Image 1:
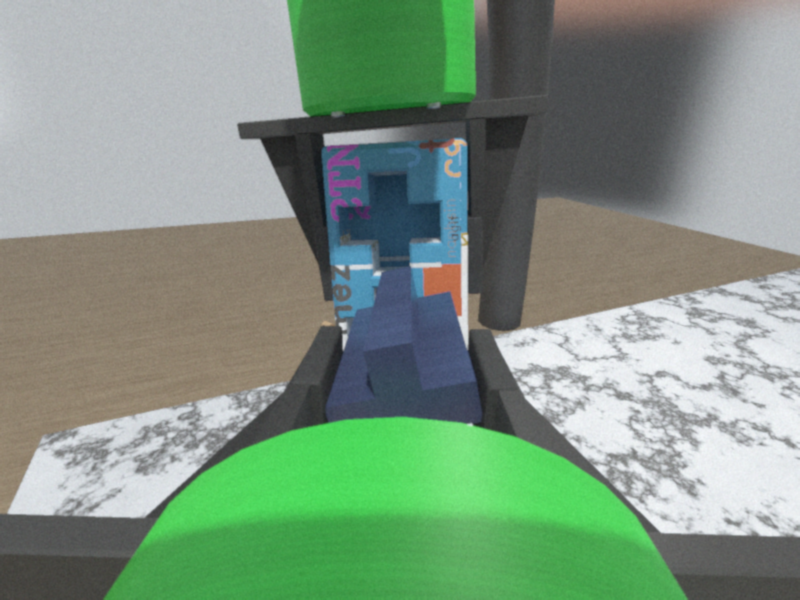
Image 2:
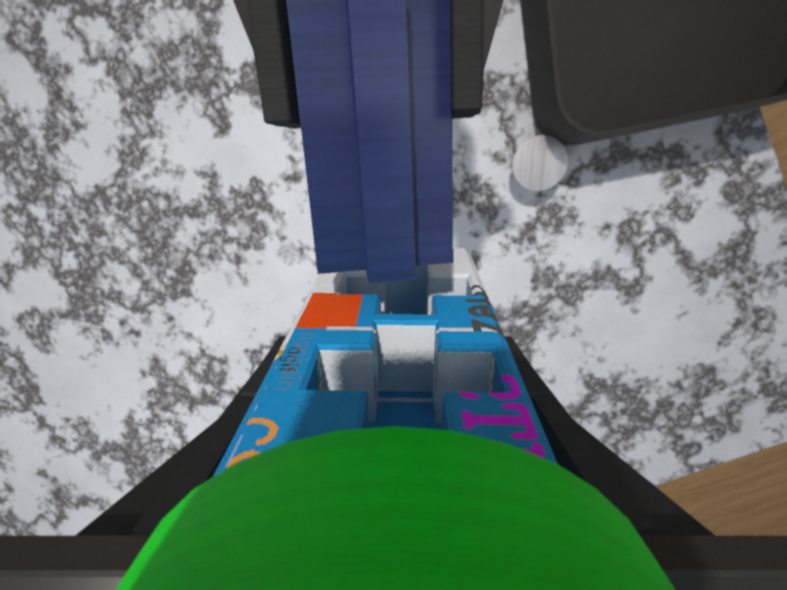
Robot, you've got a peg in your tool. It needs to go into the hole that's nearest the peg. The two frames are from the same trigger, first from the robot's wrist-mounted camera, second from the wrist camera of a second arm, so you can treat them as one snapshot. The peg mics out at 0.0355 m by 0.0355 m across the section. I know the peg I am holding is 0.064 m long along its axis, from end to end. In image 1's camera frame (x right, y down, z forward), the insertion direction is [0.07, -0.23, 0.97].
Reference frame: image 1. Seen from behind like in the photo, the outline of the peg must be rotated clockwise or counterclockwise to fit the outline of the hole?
clockwise
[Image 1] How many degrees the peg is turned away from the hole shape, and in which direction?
10° counterclockwise
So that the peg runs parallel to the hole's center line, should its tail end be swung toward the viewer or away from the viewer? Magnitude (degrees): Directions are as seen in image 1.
toward, 5 degrees
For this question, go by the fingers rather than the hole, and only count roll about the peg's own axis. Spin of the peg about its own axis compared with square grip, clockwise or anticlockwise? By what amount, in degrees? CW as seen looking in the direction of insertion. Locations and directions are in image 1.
anticlockwise, 13 degrees
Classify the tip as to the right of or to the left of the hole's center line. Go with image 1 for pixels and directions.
right
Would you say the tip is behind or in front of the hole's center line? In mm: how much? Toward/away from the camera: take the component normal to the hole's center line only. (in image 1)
in front, 13.2 mm
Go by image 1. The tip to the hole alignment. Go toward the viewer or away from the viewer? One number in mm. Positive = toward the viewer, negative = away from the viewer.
-13.2
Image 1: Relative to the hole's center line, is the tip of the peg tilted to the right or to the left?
left
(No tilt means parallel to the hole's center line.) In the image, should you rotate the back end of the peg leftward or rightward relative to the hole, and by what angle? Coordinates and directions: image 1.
Leftward, 5°
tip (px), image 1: (406, 313)
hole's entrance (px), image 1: (394, 335)
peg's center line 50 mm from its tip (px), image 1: (404, 383)
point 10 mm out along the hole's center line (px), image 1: (392, 343)
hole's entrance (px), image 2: (406, 283)
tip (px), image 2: (384, 263)
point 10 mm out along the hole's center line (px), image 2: (406, 252)
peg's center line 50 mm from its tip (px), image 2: (371, 55)
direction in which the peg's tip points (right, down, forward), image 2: [0.05, 0.95, 0.31]
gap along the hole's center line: 11.0 mm
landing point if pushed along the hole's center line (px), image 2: (384, 300)
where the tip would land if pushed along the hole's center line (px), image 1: (407, 306)
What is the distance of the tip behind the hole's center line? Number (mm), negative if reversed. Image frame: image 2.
-11.8
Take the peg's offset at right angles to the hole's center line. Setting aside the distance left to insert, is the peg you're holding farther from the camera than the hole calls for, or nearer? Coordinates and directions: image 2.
Nearer
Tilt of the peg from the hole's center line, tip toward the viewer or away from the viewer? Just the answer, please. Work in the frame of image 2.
toward
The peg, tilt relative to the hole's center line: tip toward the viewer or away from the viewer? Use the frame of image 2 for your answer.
toward
